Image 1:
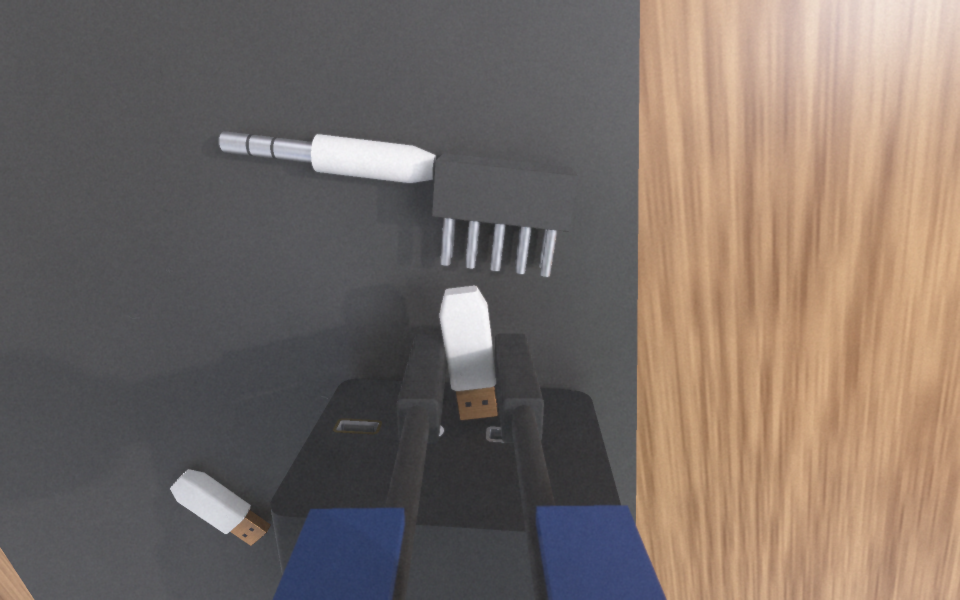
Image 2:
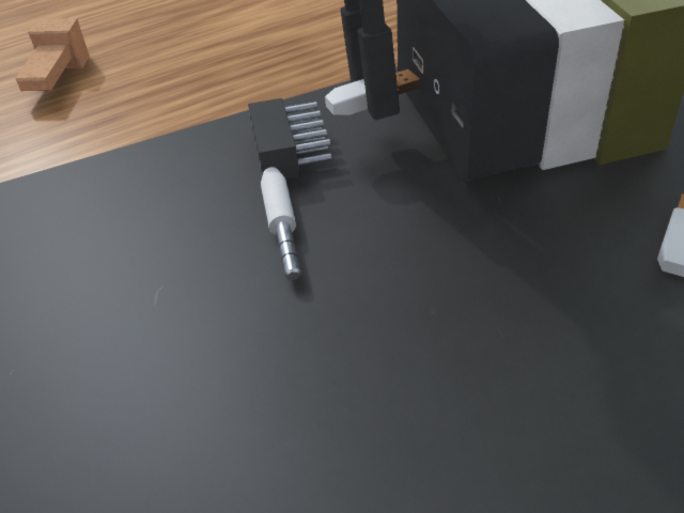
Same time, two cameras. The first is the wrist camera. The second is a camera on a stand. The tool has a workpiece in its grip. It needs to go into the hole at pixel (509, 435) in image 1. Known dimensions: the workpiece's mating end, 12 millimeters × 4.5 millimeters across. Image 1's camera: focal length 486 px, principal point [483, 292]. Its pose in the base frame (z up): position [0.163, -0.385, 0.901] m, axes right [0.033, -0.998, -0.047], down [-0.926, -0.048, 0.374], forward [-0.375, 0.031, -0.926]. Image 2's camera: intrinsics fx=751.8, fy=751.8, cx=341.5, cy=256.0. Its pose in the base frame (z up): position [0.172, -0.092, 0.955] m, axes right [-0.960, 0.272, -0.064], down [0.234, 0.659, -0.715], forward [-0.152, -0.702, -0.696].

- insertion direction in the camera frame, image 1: [-0.03, 0.93, 0.38]
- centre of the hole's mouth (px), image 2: [417, 60]
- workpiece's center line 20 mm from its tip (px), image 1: [470, 360]
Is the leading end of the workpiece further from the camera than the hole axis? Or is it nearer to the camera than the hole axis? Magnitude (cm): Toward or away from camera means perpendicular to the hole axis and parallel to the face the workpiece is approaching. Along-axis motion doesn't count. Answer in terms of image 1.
further, 0.27 cm
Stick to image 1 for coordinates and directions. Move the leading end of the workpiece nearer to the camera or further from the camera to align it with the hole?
nearer
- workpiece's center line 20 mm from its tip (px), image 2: [375, 90]
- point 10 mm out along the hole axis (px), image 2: [397, 64]
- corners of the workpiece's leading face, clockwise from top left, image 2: [408, 68], [420, 78], [421, 87], [408, 77]
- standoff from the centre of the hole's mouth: 0.53 cm
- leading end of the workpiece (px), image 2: [414, 78]
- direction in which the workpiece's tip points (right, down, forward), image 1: [0.12, 0.93, 0.35]
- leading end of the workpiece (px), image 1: [478, 414]
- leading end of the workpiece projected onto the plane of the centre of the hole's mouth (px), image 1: [478, 427]
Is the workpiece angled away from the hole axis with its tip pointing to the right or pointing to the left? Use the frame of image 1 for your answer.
right
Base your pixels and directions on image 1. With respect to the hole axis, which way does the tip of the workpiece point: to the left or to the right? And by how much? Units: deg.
right, 8.8 degrees
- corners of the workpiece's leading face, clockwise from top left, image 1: [460, 412], [496, 408], [497, 416], [460, 420]
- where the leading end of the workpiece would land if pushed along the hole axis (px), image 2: [425, 75]
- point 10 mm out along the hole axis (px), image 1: [511, 408]
